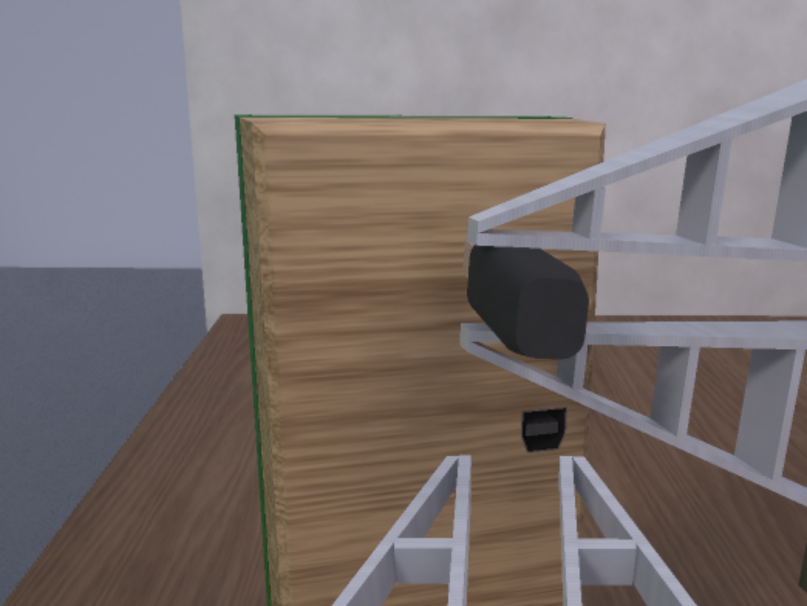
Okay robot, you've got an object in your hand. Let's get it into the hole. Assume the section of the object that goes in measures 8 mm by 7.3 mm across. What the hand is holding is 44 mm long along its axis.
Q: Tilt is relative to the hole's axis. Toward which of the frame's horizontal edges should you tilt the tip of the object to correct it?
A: Toward the top edge
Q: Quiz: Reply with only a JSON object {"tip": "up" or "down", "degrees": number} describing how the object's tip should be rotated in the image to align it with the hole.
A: {"tip": "up", "degrees": 2}
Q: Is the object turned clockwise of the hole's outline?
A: Yes.
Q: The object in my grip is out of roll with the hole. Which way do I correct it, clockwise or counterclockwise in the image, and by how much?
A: Counterclockwise, by 4°.
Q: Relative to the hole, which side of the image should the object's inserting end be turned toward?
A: Left
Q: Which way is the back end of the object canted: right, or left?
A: It's canted left.
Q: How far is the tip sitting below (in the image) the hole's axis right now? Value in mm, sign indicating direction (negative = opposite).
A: -33.0
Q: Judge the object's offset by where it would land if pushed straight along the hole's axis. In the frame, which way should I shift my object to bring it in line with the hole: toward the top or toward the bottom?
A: bottom
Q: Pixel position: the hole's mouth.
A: (543, 430)
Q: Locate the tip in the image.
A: (487, 263)
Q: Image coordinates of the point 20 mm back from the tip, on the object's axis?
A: (512, 285)
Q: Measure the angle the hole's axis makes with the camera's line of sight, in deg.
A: 30
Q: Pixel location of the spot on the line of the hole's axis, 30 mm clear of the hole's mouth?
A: (616, 489)
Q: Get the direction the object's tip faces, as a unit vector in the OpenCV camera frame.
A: [-0.19, -0.33, 0.92]
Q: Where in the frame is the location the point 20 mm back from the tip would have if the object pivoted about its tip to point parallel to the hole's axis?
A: (534, 287)
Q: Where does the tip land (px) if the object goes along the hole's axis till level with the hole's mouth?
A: (471, 255)
